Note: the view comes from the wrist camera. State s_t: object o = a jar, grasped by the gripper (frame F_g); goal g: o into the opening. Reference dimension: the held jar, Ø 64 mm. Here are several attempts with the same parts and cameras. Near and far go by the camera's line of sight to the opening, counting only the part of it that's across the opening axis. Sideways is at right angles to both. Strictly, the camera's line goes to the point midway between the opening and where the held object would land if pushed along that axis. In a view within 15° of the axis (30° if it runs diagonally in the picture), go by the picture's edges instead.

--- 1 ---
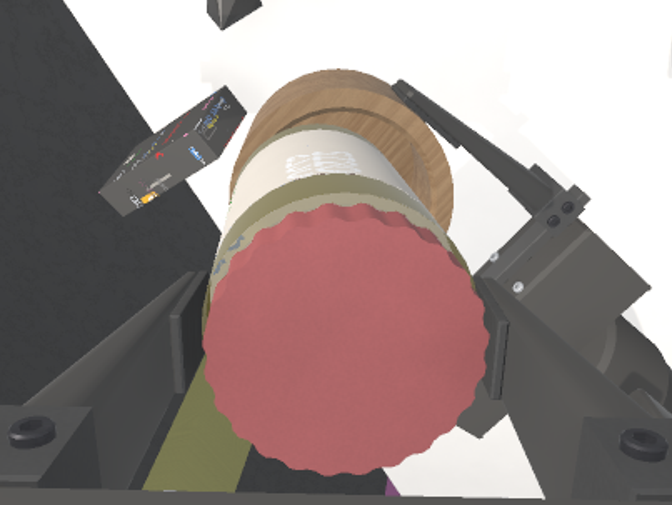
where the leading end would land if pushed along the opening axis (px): (317, 205)
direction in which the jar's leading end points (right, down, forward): [-0.07, -0.38, 0.92]

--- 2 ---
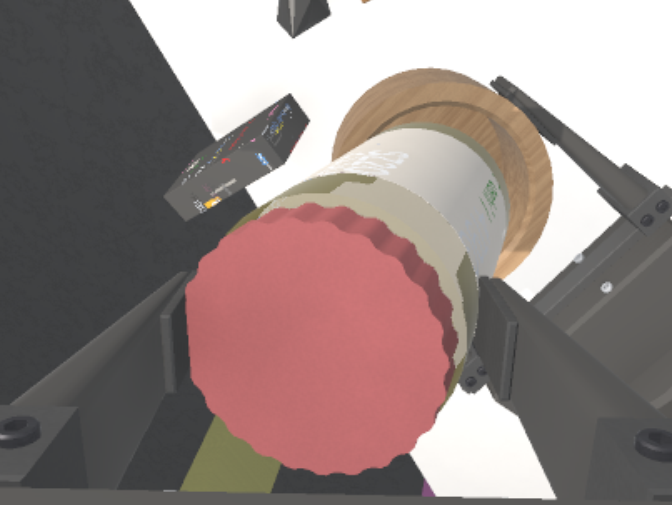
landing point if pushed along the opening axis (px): (418, 200)
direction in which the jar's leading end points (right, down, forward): [0.31, -0.37, 0.87]

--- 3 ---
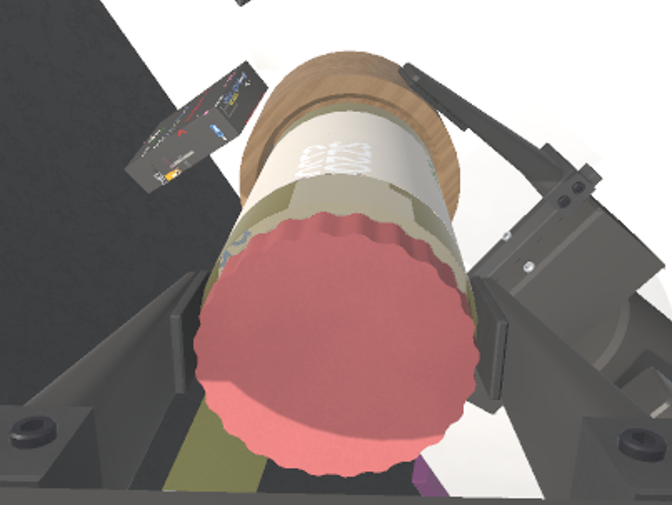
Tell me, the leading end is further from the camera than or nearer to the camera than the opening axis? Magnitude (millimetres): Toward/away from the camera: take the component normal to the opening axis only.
nearer, 4.3 mm
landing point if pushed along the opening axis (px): (349, 179)
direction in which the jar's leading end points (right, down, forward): [0.05, -0.45, 0.89]

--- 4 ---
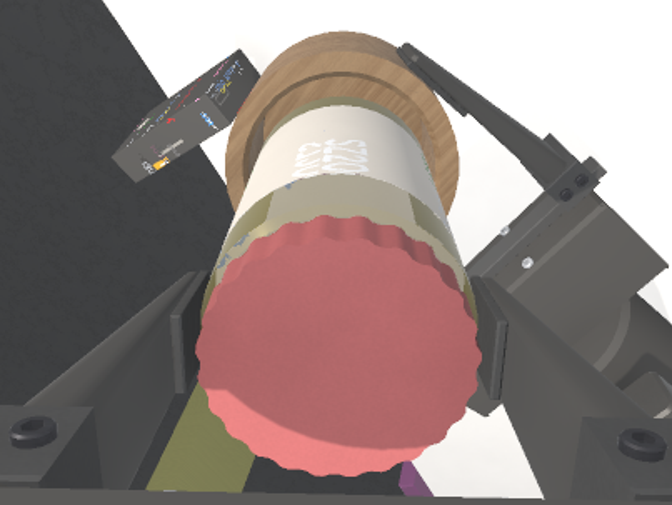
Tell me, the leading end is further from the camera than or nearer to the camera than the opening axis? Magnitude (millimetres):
further, 2.9 mm
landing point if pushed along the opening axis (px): (341, 182)
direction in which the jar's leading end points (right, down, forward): [0.02, -0.48, 0.88]

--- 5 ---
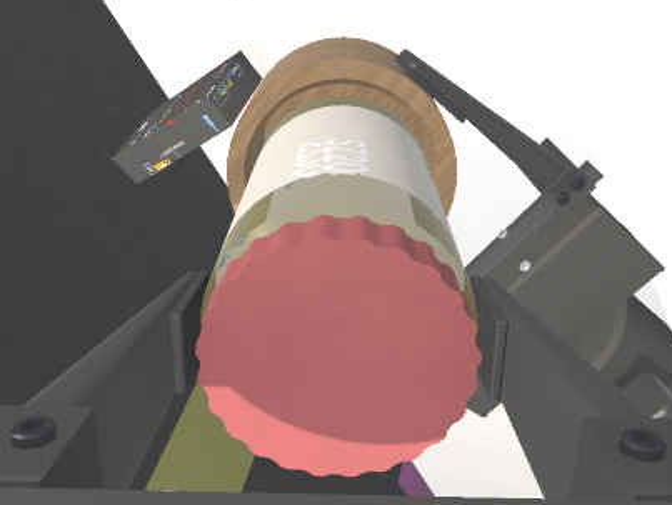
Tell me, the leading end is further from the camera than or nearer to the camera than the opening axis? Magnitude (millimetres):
0.0 mm
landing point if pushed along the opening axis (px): (341, 180)
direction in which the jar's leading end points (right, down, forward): [0.02, -0.48, 0.88]
